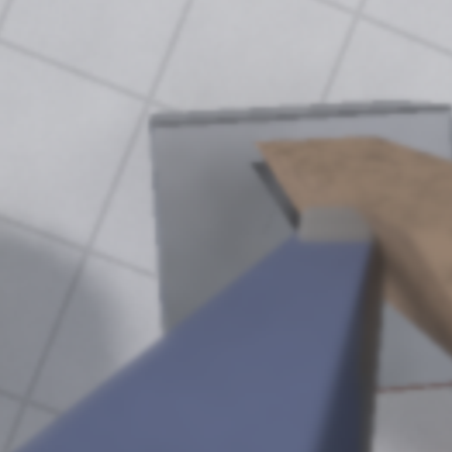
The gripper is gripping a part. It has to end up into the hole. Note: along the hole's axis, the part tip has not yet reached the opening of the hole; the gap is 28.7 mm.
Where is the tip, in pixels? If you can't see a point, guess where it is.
[315, 173]

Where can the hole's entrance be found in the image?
[312, 193]

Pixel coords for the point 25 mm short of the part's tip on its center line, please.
[352, 194]

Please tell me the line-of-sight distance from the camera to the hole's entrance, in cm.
20.6 cm

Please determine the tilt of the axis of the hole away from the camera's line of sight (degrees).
7

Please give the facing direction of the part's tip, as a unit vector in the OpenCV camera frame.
[-0.22, -0.06, 0.97]

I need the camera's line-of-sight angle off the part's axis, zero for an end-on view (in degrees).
9

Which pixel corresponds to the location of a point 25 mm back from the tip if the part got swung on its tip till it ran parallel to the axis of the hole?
[340, 188]

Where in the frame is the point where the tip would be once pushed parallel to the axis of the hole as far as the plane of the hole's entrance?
[294, 160]

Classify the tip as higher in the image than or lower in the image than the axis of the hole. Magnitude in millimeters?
4.4 mm higher

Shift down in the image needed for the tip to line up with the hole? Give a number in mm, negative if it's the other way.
4.4

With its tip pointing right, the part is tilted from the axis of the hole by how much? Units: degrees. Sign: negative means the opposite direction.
-3
